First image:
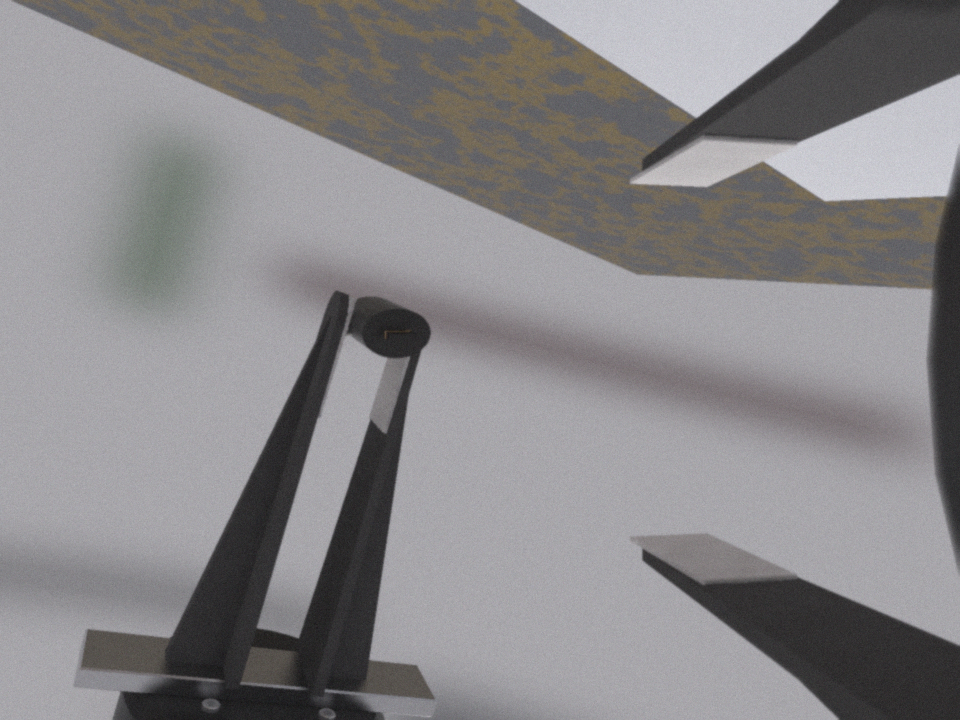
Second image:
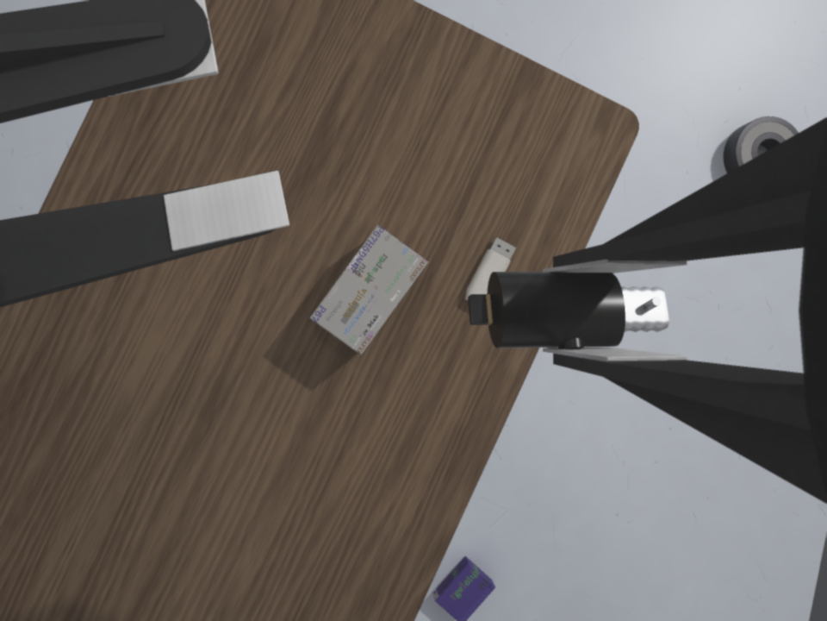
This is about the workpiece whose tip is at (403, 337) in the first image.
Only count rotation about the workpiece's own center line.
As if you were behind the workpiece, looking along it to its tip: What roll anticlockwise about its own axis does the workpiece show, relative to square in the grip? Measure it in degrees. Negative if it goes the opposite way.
-16
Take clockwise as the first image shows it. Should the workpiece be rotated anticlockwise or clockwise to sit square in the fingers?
Clockwise
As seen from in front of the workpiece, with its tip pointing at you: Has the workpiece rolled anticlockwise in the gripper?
Yes
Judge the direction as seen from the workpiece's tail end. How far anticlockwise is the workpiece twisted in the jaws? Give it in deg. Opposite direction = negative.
-16
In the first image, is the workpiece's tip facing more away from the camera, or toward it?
Toward
